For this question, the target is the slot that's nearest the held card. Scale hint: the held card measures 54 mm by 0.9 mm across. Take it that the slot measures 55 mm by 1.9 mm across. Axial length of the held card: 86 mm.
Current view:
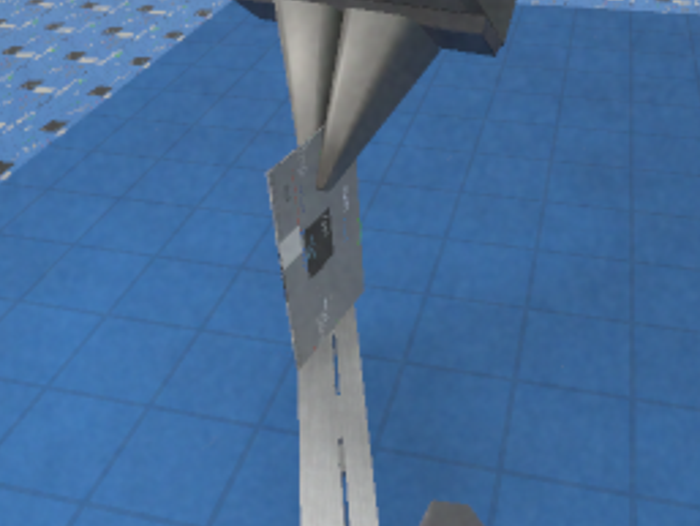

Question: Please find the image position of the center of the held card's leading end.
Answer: (332, 328)
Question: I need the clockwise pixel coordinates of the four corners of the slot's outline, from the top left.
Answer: (328, 302), (333, 301), (339, 393), (334, 394)
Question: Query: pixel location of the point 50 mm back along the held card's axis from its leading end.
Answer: (322, 226)
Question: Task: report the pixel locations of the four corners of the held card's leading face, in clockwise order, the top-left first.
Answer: (361, 292), (362, 293), (300, 368), (298, 368)
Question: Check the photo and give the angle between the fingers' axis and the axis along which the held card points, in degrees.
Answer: 39°
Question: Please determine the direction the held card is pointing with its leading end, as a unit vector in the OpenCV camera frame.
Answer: [0.02, 0.75, 0.66]
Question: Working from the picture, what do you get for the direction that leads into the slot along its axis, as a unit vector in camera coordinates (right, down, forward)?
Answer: [0.02, 0.75, 0.66]
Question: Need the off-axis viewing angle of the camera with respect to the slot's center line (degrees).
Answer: 47°
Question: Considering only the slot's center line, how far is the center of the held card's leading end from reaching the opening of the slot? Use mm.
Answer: 0.2 mm
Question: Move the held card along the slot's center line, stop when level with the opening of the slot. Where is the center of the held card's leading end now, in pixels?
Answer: (332, 328)
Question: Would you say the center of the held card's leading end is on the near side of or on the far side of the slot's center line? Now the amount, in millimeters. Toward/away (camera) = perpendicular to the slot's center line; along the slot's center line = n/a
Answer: Far side, 9.7 mm
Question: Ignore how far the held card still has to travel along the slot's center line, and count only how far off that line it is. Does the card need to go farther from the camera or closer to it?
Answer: Closer to the camera, by 9.7 mm.
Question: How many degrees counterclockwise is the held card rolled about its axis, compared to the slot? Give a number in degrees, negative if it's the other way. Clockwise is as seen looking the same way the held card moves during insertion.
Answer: -33
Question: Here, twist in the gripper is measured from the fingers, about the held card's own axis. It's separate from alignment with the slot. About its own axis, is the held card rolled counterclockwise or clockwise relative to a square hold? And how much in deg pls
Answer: 0°
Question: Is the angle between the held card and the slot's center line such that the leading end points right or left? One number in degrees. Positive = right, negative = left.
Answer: 0
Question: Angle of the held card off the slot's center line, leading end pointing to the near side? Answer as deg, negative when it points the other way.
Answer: 0
